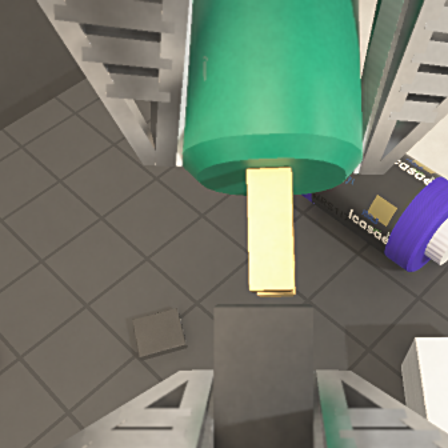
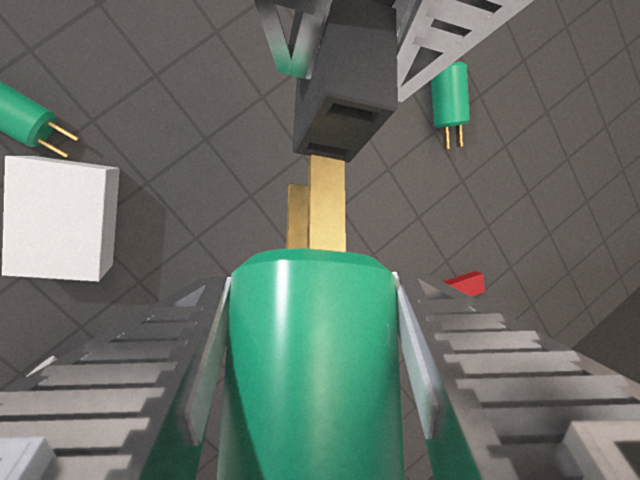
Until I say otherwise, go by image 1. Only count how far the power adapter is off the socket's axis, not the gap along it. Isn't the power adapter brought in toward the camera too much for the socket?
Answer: No
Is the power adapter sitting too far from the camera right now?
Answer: Yes
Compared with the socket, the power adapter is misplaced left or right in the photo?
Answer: Right
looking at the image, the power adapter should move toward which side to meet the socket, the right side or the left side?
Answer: the left side
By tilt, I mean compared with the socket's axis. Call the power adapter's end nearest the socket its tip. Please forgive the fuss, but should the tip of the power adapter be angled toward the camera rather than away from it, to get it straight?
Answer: Yes
